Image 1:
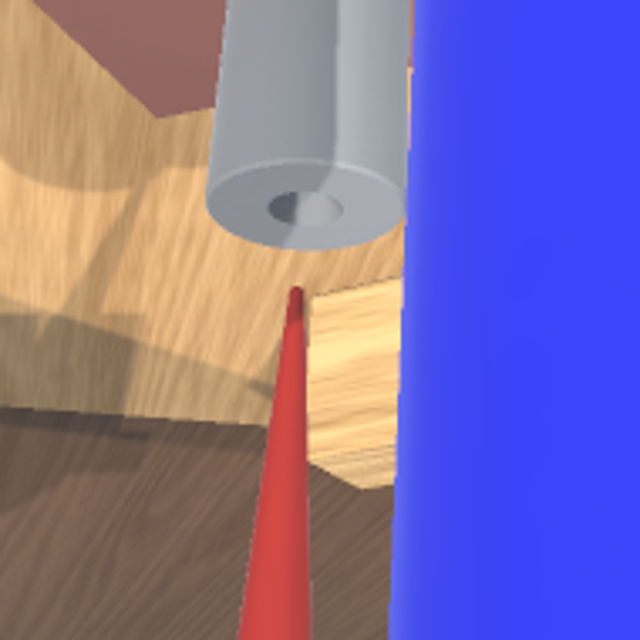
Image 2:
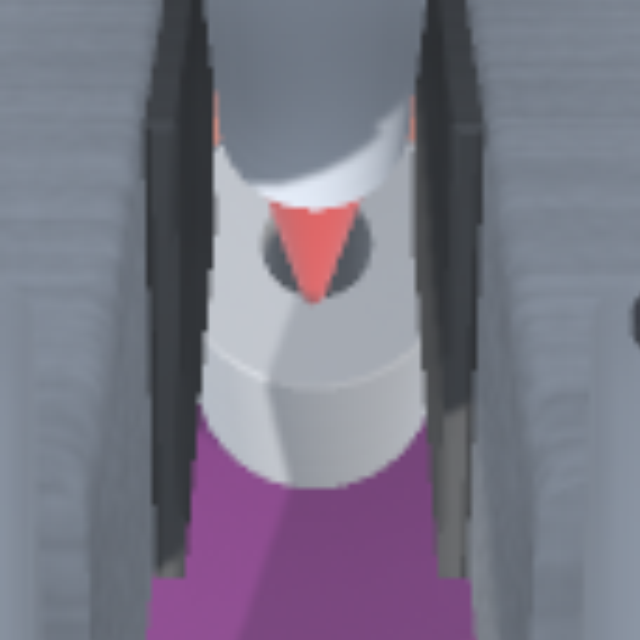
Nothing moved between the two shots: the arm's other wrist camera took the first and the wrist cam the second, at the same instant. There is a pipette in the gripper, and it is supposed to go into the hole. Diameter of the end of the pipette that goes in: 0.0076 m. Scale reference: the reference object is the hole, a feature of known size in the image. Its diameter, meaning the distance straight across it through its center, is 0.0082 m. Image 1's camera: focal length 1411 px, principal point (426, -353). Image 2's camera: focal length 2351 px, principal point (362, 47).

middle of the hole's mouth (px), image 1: (305, 209)
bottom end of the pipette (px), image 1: (297, 290)
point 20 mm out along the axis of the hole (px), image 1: (292, 412)
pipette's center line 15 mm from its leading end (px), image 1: (286, 459)
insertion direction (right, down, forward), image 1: [0.00, -0.69, 0.72]
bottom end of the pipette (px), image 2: (313, 293)
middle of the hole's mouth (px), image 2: (316, 243)
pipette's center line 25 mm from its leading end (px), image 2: (313, 186)
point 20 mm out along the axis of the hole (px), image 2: (317, 162)
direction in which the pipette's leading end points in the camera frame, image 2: [-0.02, 0.35, 0.94]
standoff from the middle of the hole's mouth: 11.1 mm
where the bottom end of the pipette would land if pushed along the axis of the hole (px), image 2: (313, 331)
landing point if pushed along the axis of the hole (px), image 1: (304, 180)
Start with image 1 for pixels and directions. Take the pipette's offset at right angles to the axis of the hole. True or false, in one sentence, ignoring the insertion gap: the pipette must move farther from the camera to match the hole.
True, it must move farther from the camera.
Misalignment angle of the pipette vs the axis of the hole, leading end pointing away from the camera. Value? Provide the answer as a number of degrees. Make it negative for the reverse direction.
0
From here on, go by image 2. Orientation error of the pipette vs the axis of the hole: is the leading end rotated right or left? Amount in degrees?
0°
